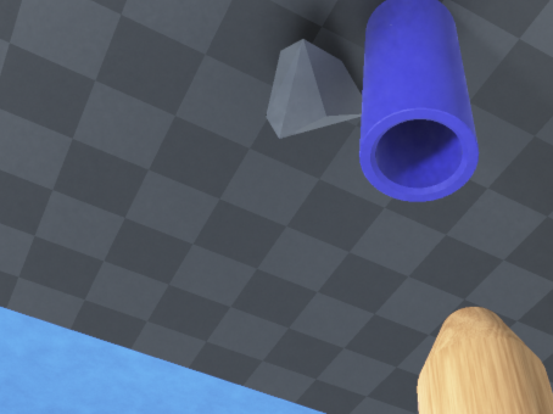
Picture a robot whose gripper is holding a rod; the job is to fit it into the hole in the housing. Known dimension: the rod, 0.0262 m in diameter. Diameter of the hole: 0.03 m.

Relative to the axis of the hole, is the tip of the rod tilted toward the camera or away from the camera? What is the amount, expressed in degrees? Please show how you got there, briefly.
If it were straight, the rod would be seen about 53° from end-on
It's seen about 44° from end-on
Its back end leans 53 - 44 = 9° toward the camera, so its tip points away from the camera
So: Away, 9°
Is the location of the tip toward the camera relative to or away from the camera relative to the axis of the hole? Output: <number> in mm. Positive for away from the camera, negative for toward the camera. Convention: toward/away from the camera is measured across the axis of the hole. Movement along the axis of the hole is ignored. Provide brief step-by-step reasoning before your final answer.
Tip at (472, 330), hole at (419, 158)
Gap along the axis ≈ 84.3 mm
Pushed straight in, it lands at (444, 115)
Its miss has a component of 40.0 px toward the camera
Scale that way ≈ 2.41 px/mm
Offset = 40.0 / 2.41 = 16.6 mm
So: -16.6
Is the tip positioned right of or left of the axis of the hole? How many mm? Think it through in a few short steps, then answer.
Tip at (472, 330), hole at (419, 158)
Gap along the axis ≈ 84.3 mm
Pushed straight in, it lands at (444, 115)
Its miss has a component of 29.4 px right
Scale that way ≈ 3.01 px/mm
Offset = 29.4 / 3.01 = 9.8 mm
So: Right, 9.8 mm
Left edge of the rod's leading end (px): (441, 333)
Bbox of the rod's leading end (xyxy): [441, 306, 502, 352]
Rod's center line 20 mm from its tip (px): (485, 403)
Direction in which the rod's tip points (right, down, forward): [0.00, -0.45, 0.89]
